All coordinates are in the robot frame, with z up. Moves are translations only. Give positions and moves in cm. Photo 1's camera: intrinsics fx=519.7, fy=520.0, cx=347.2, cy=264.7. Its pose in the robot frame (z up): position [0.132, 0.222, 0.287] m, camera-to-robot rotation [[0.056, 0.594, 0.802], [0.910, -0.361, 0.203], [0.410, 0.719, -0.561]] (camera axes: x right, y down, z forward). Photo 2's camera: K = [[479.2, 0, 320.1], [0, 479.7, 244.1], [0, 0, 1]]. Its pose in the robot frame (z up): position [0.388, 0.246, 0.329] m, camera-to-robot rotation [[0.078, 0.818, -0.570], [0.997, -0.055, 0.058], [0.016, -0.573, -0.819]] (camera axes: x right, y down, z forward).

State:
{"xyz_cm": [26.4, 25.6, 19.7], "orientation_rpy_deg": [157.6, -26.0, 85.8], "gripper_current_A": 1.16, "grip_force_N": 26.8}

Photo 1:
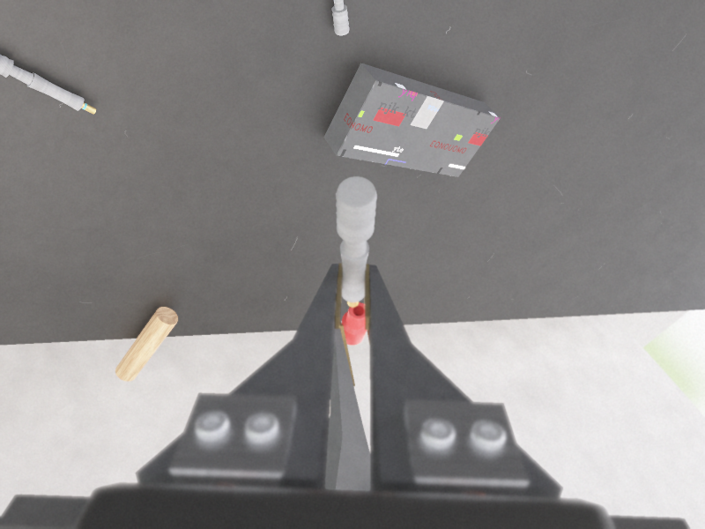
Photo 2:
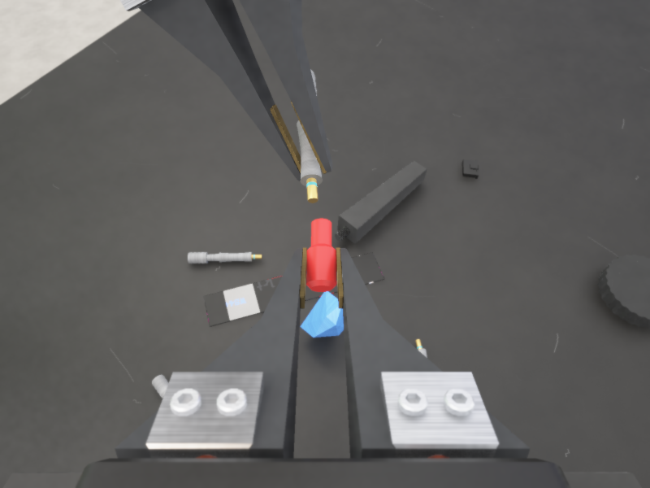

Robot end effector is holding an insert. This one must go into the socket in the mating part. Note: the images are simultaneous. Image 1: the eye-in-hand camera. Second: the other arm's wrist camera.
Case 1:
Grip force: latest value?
26.8 N
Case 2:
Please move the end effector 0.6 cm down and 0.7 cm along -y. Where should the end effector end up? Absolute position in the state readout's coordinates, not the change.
[26.4, 24.9, 19.1]
